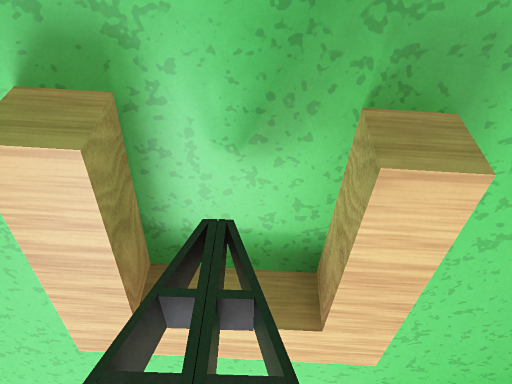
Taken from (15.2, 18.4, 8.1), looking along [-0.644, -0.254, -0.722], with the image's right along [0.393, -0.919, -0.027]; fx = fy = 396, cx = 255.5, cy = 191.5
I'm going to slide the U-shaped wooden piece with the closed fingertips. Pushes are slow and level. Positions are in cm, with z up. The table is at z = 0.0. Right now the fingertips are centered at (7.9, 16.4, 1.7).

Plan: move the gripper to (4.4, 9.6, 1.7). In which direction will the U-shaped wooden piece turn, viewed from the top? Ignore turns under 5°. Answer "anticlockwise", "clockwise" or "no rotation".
clockwise

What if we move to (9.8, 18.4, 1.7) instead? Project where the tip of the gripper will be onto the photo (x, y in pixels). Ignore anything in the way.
(161, 145)

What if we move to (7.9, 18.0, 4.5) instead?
(123, 320)

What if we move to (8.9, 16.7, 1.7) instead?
(223, 199)

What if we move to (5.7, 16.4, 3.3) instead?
(184, 329)
